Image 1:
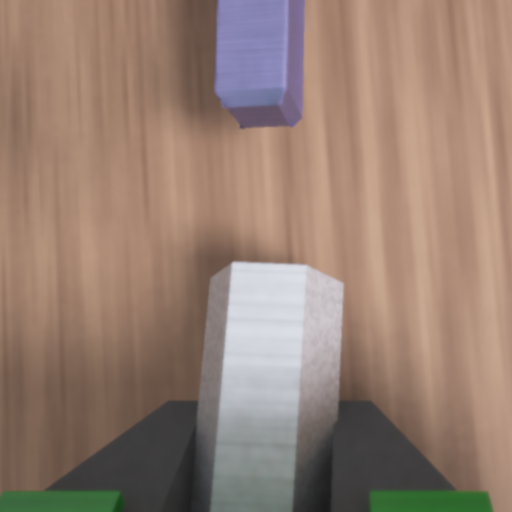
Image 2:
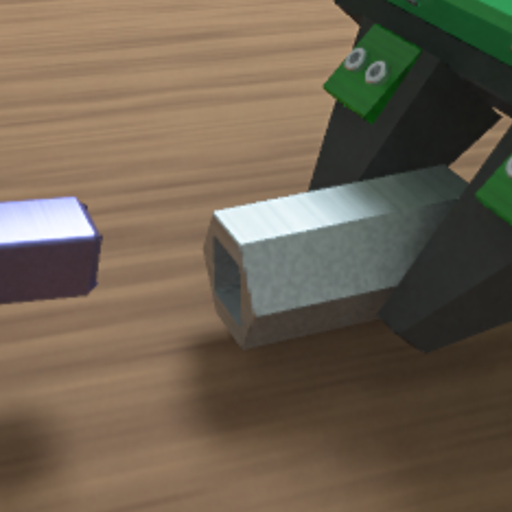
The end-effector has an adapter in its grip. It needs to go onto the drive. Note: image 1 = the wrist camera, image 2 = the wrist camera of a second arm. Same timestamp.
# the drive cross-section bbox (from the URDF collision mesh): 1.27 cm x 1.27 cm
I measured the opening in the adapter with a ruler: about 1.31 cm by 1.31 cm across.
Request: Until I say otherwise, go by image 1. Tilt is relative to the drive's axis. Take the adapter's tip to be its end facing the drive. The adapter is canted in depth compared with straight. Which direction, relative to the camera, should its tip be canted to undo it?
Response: Toward the camera
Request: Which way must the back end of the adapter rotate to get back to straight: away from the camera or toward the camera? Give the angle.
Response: Away from the camera, 8°
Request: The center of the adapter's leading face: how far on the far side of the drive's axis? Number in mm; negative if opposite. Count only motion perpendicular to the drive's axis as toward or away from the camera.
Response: 11
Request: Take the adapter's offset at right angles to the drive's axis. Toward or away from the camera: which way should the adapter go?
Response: Toward the camera
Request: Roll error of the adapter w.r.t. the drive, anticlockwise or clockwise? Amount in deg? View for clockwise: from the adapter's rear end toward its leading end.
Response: clockwise, 8°
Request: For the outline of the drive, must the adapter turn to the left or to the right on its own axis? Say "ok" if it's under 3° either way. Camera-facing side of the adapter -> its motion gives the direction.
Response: left
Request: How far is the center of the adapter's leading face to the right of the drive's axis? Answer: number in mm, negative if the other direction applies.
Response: 4
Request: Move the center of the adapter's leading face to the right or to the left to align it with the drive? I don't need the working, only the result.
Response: left
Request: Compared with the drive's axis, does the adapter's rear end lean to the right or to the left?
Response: left
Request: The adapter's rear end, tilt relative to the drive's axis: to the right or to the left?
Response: left
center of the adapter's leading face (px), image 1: [277, 279]
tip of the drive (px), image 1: [260, 117]
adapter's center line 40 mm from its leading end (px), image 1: [261, 498]
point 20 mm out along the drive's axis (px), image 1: [257, 229]
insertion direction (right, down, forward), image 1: [0.01, -1.00, 0.07]
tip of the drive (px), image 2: [91, 245]
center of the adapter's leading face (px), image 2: [226, 280]
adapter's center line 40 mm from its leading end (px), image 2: [427, 237]
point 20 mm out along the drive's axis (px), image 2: [200, 235]
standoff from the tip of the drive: 27 mm
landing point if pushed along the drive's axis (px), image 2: [84, 295]
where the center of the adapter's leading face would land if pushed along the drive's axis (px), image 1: [280, 141]
